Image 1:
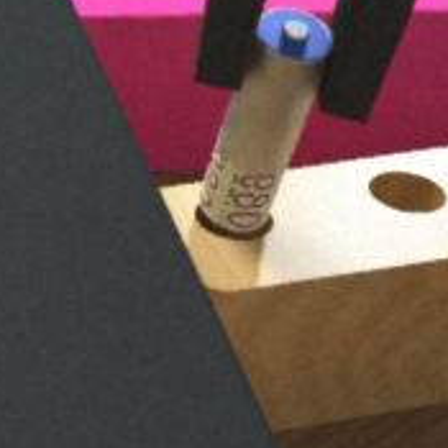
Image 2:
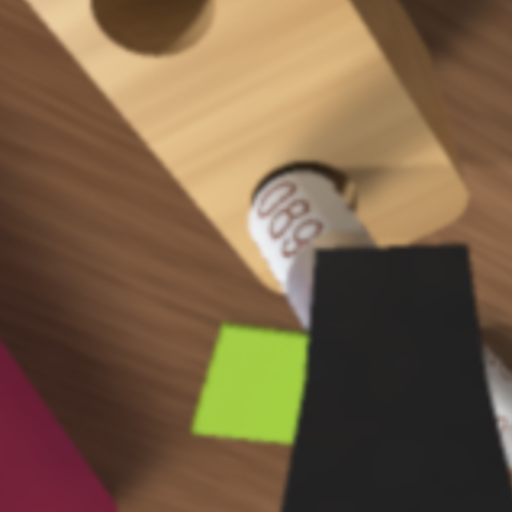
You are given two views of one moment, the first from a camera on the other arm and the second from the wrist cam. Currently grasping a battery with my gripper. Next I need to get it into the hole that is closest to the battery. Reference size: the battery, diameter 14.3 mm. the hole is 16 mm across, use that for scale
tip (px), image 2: x=295, y=214
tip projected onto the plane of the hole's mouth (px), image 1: x=232, y=213

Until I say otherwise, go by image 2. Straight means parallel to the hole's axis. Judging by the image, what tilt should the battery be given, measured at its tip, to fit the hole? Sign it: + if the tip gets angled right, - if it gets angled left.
14.7°

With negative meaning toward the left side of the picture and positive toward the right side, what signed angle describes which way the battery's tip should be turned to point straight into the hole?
+14.7°
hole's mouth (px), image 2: x=304, y=203
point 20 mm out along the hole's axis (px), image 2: x=314, y=293
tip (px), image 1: x=233, y=205

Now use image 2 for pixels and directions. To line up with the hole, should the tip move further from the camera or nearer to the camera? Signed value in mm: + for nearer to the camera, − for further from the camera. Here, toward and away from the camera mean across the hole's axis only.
0
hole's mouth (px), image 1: x=233, y=217
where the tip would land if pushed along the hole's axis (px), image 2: x=294, y=206
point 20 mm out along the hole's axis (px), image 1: x=242, y=134
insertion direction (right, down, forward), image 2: [-0.15, -0.65, 0.75]

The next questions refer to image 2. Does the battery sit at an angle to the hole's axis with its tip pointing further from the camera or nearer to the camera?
further
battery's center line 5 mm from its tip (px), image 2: x=305, y=230
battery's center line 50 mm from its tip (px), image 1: x=294, y=33

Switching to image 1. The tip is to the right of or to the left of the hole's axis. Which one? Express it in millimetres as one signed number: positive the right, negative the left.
0
